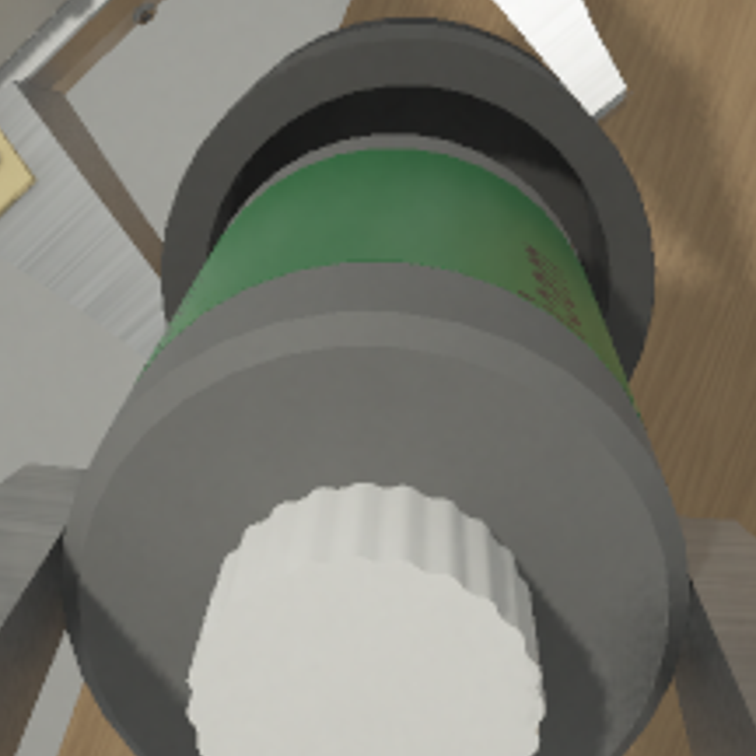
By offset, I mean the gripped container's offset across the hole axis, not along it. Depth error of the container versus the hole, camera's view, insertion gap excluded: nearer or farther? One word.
farther
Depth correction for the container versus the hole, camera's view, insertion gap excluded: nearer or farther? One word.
nearer
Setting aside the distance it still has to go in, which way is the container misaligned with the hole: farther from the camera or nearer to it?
Farther
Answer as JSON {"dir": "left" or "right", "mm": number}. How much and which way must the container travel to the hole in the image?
{"dir": "right", "mm": 1}
